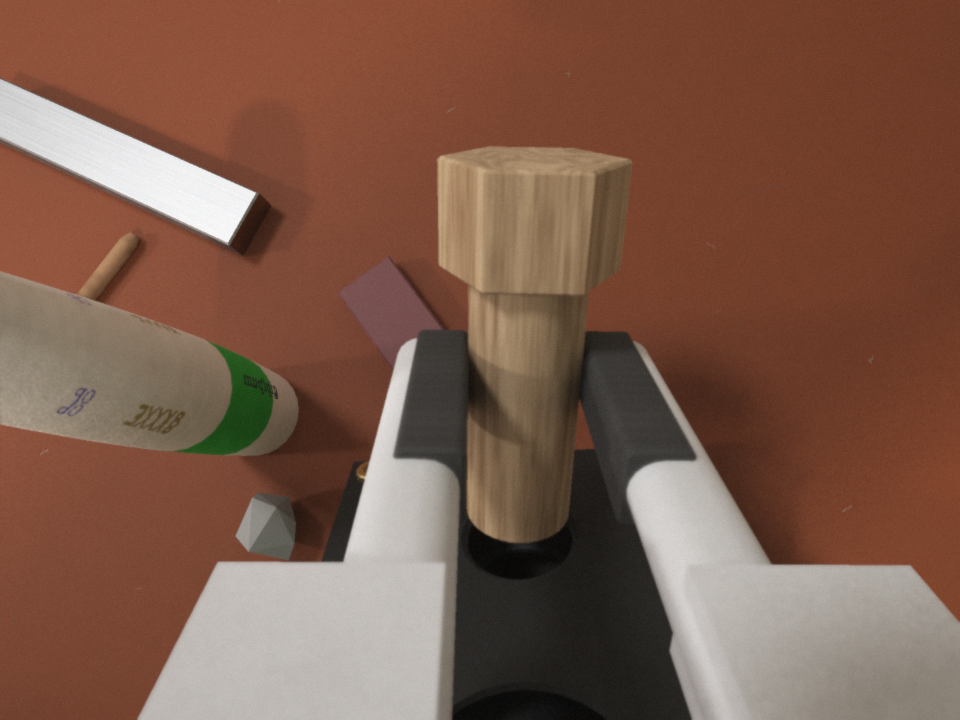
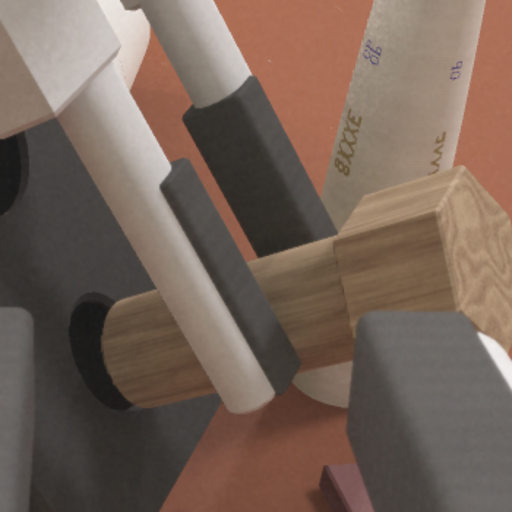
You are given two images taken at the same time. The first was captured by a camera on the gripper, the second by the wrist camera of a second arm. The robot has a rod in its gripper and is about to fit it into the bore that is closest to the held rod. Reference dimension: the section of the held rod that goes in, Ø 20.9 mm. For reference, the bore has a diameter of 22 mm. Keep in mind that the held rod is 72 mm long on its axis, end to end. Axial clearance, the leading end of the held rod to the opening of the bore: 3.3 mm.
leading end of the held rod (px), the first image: (517, 515)
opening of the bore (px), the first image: (519, 533)
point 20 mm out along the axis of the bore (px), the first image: (512, 457)
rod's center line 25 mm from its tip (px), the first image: (522, 411)
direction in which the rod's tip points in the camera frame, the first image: [-0.01, 0.90, 0.43]
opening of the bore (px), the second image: (111, 353)
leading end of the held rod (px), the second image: (130, 355)
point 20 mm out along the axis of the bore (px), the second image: (197, 317)
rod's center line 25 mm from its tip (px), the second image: (240, 326)
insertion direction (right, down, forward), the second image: [-0.76, 0.31, 0.56]
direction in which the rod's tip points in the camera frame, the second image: [-0.76, 0.20, 0.62]
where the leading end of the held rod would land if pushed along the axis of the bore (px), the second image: (117, 360)
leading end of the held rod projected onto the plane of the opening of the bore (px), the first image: (518, 527)
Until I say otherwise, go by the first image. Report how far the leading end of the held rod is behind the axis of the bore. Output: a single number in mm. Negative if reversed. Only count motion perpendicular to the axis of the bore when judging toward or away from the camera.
1.9
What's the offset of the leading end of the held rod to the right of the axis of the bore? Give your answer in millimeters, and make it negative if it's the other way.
-0.1
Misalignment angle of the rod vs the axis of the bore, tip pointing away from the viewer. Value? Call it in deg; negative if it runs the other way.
-4
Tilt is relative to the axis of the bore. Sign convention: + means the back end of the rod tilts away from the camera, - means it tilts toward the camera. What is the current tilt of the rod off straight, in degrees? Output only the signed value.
+4
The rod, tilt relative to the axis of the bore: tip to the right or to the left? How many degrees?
6° left
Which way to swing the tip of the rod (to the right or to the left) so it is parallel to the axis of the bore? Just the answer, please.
right
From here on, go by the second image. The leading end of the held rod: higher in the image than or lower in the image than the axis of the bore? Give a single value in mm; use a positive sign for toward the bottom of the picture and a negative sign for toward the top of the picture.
1.8
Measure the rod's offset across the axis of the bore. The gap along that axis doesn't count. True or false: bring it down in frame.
False
